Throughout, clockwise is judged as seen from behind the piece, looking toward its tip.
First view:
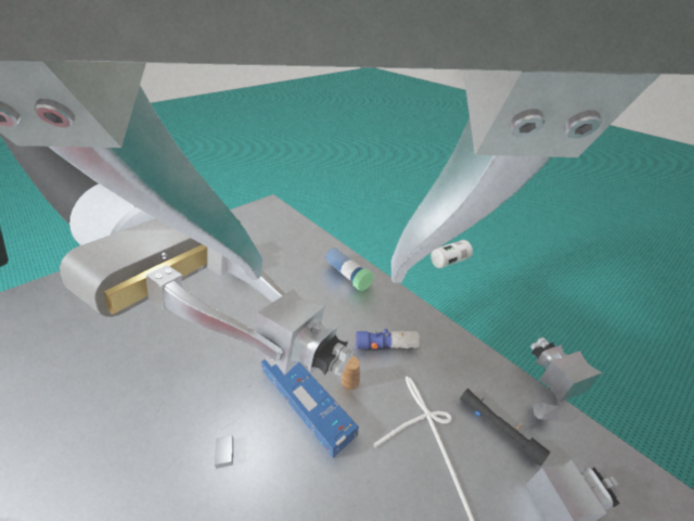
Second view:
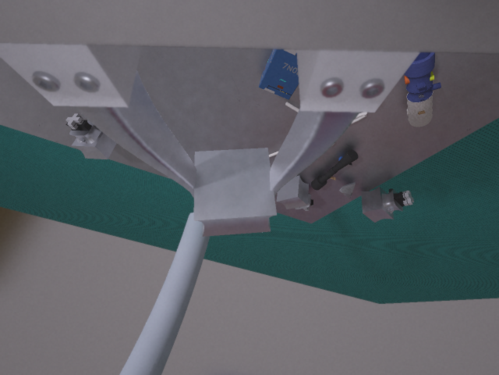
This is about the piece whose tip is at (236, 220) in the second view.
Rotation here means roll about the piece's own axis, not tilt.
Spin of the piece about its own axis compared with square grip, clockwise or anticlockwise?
anticlockwise
